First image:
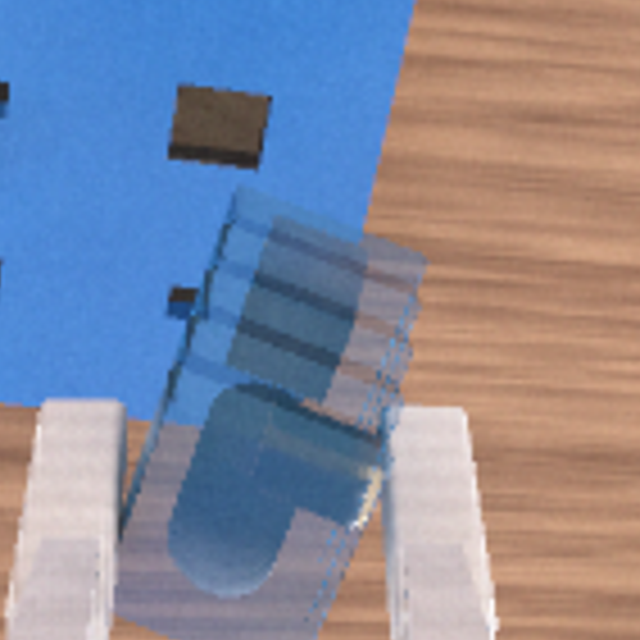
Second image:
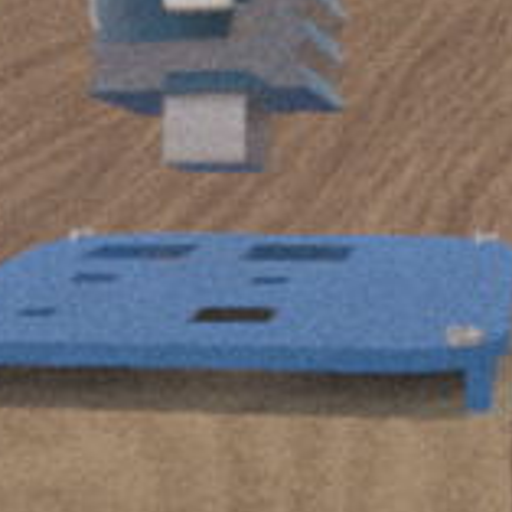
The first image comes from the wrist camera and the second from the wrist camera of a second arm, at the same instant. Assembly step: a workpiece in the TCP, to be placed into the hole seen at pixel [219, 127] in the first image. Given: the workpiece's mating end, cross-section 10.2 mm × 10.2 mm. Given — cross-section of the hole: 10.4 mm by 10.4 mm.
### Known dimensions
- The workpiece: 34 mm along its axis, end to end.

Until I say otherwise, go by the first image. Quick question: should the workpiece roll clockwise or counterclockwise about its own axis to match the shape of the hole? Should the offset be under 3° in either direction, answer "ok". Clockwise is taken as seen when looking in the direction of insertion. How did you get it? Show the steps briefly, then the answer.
Across its tip, its midline runs from (265, 249) to (354, 284)
Matched to the hole, that would run from (263, 253) to (355, 279)
So it's rolled about 7° clockwise
So: counterclockwise
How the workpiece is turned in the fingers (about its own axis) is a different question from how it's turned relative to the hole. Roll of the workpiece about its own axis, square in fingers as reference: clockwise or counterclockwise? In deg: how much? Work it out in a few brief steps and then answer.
Across its tip, its midline runs from (265, 249) to (354, 284)
Square in the fingers, that would run from (263, 258) to (356, 274)
So it's rolled about 15° clockwise
So: clockwise, 15°
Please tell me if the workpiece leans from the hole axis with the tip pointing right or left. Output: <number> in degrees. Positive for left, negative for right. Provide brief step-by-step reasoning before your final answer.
Tip at (309, 266)
30 mm back along its center line: (241, 512)
If it were straight, that would be at (318, 531)
The difference has a component of 76.9 px left
At about 11.94 px/mm, that's 76.9 / 11.94 = 6.4 mm
Its tail end leans asin(6.4 / 30) = 12° that way, so its tip points right
So: -12
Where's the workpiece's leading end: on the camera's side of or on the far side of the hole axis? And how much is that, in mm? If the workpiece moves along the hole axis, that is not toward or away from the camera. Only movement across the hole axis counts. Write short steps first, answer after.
The first image: tip at (309, 266), hole at (219, 127)
The second image: tip at (216, 168), hole at (234, 314)
Let g be the gap along the axis, d the offset away from the first image's camera, and s the offset to the right in the first image
s ≈ 9.9 mm
In the first image it looks 13.2 mm out along the axis: 0.63 g + 0.78 d - 0.04 s = 13.2
In the second image it looks 17.9 mm out along the axis: 0.98 g + 0.01 d - 0.19 s = 17.9
Solving: g = 20.2 mm, d = 1.1 mm
So: far side, 1.1 mm
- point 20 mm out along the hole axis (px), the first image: (213, 255)
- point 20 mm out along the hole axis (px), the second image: (230, 161)
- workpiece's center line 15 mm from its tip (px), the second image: (220, 47)
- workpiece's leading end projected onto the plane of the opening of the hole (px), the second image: (220, 329)
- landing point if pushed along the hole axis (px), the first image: (304, 137)
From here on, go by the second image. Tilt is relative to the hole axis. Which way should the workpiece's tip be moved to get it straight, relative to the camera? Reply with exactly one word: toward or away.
away
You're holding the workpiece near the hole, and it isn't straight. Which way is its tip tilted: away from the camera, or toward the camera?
toward
